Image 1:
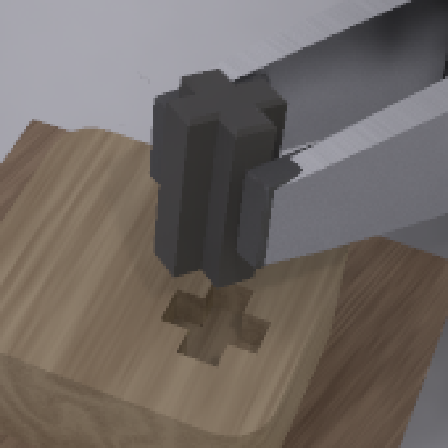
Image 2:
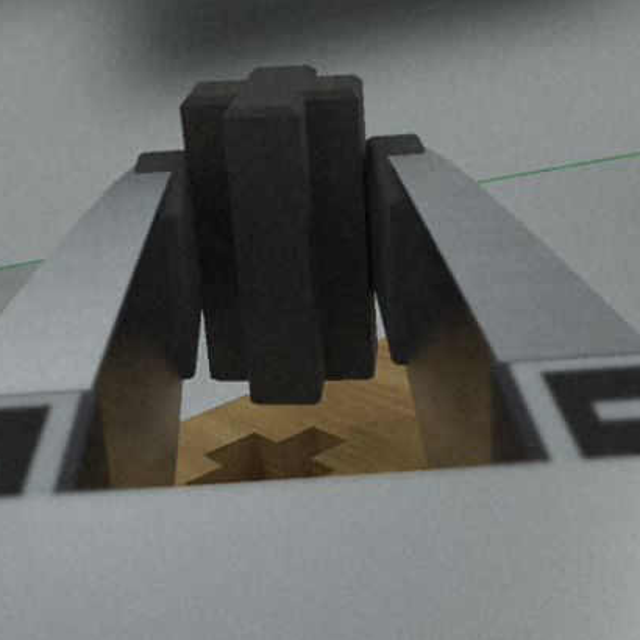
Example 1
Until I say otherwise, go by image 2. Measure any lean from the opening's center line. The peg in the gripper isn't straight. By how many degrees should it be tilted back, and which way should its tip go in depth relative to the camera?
9°, tip toward the camera
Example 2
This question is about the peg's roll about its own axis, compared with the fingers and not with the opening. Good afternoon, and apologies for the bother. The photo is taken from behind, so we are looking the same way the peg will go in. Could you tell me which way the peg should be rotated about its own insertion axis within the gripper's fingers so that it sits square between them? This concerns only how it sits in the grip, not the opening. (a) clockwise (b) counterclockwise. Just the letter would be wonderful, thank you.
b
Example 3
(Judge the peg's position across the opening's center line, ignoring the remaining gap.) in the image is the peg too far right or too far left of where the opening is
too far right
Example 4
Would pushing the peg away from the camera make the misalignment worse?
No
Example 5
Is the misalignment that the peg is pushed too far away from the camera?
No
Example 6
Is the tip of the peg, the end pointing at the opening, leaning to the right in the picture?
No
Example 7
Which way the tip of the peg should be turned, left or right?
It should be turned to the right.
